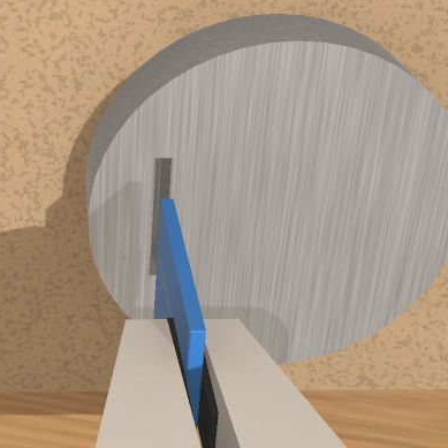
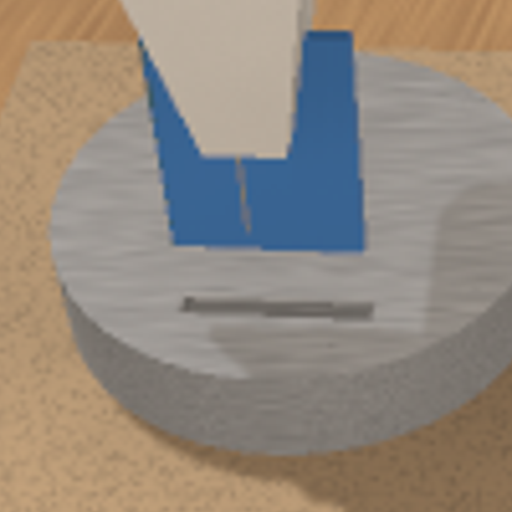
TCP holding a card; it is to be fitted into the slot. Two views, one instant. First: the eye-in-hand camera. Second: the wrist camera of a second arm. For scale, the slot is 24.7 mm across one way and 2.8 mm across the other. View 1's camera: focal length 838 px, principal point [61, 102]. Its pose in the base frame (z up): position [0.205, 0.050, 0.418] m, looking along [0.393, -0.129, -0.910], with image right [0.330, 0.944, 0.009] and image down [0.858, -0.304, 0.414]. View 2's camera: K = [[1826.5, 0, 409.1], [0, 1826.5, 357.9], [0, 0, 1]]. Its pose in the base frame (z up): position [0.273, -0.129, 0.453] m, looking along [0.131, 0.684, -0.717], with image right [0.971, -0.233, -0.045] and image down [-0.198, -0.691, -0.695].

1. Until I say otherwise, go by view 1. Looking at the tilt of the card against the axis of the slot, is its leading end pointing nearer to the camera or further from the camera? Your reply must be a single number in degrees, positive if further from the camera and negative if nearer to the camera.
-1
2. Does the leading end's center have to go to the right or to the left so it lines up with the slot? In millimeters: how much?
Right, 1.0 mm
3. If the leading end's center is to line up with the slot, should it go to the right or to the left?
Right
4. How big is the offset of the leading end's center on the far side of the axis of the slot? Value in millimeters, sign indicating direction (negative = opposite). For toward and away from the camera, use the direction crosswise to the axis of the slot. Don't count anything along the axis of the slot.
0.1
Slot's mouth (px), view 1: [160, 220]
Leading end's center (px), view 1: [162, 259]
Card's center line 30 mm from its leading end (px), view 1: [189, 391]
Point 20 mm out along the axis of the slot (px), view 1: [175, 288]
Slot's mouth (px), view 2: [276, 306]
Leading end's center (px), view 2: [269, 245]
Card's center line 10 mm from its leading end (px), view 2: [262, 183]
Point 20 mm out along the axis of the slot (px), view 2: [260, 188]
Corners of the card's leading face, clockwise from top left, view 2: [175, 235], [366, 243], [364, 255], [172, 246]
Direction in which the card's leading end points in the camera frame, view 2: [0.03, 0.70, 0.72]
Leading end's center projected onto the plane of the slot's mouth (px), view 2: [278, 311]
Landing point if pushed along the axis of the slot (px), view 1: [155, 221]
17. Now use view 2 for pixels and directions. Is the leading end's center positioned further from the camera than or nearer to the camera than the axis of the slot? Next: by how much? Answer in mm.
Nearer, 1.0 mm
